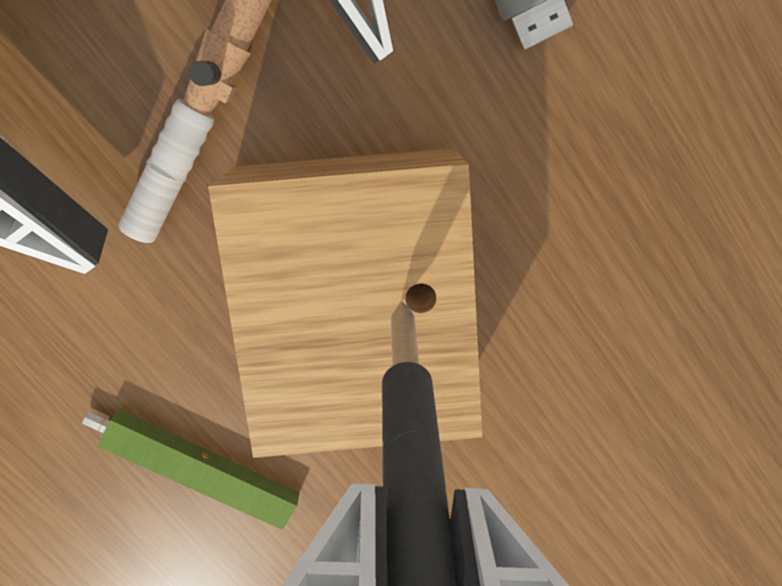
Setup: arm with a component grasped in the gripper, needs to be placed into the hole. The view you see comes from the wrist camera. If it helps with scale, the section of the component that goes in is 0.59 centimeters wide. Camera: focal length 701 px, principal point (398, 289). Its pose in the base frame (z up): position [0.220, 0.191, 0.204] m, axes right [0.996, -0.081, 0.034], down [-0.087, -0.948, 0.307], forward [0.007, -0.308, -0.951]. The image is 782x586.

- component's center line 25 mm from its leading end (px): (405, 354)
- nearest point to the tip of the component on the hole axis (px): (421, 299)
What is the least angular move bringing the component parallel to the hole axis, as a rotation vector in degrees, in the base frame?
[-8, 1, 0]
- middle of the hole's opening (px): (420, 298)
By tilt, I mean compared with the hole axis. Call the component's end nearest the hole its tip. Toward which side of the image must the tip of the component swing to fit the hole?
Left
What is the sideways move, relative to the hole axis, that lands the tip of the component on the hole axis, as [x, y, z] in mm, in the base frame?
[5.0, 0.4, 0.0]
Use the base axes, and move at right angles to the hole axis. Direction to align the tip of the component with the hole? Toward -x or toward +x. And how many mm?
5.0 mm +x
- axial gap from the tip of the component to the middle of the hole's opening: 0.6 mm
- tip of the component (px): (401, 302)
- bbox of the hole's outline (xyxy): [405, 283, 436, 313]
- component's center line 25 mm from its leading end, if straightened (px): (405, 339)
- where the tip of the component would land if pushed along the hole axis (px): (401, 301)
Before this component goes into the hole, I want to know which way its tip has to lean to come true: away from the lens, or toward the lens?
Away from the lens
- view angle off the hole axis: 19°
